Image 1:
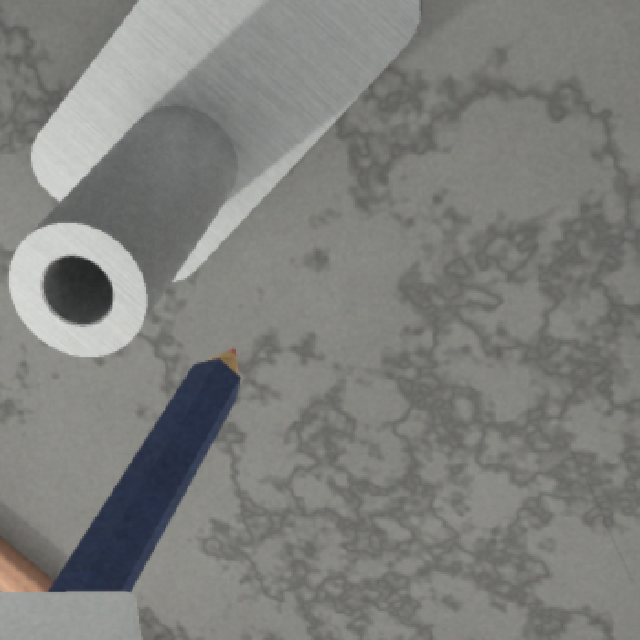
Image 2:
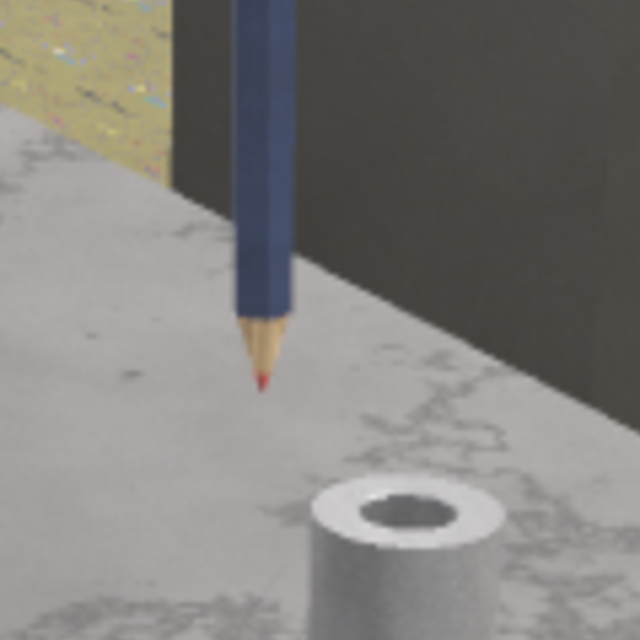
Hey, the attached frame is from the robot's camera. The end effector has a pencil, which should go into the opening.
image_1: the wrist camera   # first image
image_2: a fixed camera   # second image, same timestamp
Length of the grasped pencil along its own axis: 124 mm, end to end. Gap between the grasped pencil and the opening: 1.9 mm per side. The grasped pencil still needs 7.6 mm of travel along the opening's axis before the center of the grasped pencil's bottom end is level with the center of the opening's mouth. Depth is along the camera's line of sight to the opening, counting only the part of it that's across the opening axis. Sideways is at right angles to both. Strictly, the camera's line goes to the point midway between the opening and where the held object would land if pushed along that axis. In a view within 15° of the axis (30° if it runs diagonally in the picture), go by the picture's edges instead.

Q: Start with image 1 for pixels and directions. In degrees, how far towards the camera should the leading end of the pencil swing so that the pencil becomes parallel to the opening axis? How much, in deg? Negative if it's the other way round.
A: 2
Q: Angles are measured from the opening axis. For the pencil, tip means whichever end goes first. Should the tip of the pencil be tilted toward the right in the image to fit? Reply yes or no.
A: no
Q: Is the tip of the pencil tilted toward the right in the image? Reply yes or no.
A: yes
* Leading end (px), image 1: (233, 351)
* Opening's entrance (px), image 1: (76, 291)
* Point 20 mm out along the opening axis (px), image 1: (32, 347)
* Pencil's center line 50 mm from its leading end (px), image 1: (130, 524)
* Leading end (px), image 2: (262, 390)
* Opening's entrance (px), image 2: (407, 510)
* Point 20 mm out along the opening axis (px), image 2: (415, 357)
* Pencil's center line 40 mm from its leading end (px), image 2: (264, 90)
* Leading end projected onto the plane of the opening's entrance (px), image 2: (261, 445)
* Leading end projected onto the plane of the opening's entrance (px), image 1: (245, 329)
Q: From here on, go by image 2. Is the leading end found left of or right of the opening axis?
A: Left
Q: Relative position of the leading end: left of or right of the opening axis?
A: Left
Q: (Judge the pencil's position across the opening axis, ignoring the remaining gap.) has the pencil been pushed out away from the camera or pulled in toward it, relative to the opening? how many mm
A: pushed out away from the camera, 20.8 mm
